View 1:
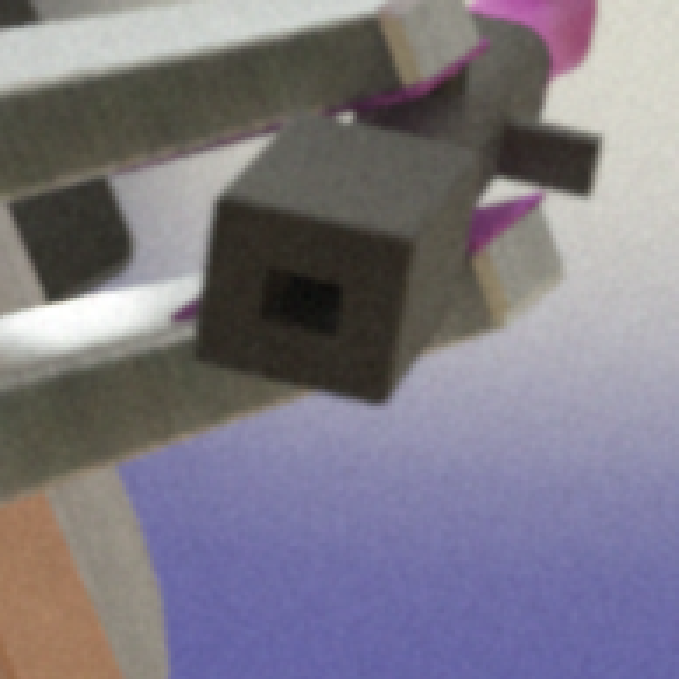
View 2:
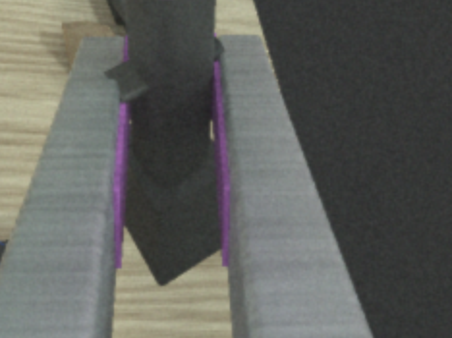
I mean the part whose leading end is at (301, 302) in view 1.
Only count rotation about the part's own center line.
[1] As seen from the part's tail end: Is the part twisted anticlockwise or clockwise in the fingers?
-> Anticlockwise
